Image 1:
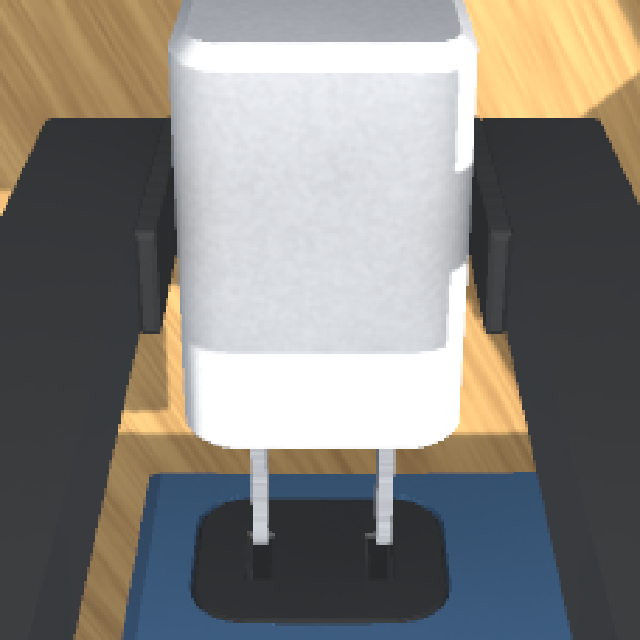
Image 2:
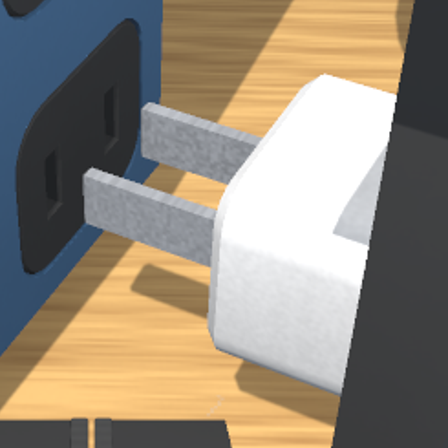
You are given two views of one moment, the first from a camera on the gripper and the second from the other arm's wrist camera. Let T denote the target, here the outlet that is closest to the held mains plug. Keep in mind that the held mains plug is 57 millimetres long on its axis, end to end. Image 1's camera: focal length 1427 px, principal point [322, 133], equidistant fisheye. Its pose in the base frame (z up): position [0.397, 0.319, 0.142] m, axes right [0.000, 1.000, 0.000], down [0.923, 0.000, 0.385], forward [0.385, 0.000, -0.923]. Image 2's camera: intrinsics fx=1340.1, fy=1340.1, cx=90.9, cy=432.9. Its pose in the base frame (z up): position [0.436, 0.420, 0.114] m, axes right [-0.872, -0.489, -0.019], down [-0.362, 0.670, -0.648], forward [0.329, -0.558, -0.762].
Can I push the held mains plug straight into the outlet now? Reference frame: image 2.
Yes. It's lined up and straight, so guide it straight in.
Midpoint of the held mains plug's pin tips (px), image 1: [322, 527]
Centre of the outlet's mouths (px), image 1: [320, 555]
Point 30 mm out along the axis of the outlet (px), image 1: [319, 313]
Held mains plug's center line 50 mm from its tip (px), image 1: [323, 78]
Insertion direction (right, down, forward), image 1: [0.00, 0.92, 0.39]
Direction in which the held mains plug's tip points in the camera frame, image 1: [0.00, 0.92, 0.39]
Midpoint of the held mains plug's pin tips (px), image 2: [114, 160]
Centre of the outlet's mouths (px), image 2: [83, 149]
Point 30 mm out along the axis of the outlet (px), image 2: [342, 236]
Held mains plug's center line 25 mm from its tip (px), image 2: [332, 233]
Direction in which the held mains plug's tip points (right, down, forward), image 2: [-0.87, -0.36, 0.33]
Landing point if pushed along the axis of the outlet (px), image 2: [82, 149]
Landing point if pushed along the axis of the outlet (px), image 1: [322, 556]

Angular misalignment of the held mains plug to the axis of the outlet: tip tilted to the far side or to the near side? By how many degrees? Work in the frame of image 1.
0°

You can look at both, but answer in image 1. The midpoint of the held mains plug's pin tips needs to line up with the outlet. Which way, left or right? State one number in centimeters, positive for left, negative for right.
0.0

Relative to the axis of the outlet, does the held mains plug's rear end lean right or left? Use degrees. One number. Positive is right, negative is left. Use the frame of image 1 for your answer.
0
